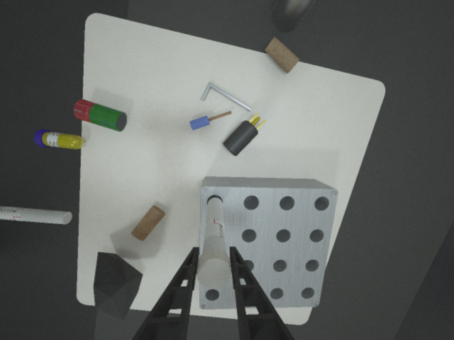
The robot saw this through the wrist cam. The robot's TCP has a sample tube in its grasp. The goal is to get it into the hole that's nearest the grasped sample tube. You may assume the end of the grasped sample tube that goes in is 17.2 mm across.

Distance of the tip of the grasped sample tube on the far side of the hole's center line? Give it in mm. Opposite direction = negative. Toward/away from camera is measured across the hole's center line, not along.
-0.7

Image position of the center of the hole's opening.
(214, 202)

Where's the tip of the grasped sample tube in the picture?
(215, 204)

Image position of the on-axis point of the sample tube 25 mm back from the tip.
(215, 213)

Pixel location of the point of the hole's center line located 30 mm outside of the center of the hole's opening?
(214, 212)

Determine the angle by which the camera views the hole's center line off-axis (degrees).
22.1

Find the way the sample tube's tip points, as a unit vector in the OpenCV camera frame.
[-0.06, -0.20, 0.98]

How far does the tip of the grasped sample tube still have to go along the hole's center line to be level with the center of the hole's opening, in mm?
Can't tell exactly at this size: about 0 to 15 mm. A closer look would help.

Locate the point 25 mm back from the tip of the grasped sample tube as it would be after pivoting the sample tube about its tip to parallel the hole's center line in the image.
(215, 213)

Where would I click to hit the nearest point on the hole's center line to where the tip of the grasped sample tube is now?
(214, 204)

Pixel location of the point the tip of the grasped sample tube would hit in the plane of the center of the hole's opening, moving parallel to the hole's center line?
(215, 201)
